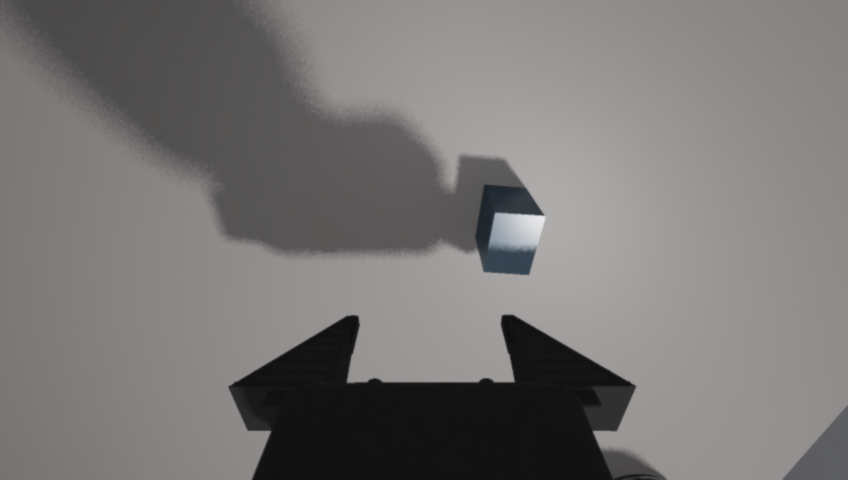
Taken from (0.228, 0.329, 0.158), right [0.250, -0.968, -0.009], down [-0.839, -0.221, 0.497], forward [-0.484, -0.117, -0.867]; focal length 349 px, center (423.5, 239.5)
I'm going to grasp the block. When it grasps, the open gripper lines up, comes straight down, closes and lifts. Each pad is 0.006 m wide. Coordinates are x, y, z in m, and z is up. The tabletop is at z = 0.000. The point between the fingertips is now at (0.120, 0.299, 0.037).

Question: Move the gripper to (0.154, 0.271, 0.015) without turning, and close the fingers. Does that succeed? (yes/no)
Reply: yes

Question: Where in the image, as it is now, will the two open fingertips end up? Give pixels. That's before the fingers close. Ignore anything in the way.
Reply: (437, 247) and (574, 245)

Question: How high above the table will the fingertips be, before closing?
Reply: 0.015 m

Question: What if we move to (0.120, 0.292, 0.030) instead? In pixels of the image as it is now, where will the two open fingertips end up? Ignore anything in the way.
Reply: (377, 313) and (513, 312)

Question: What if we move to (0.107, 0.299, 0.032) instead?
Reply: (356, 331) and (489, 331)

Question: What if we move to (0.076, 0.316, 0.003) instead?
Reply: (330, 328) and (438, 328)

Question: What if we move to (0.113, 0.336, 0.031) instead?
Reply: (283, 306) and (420, 306)
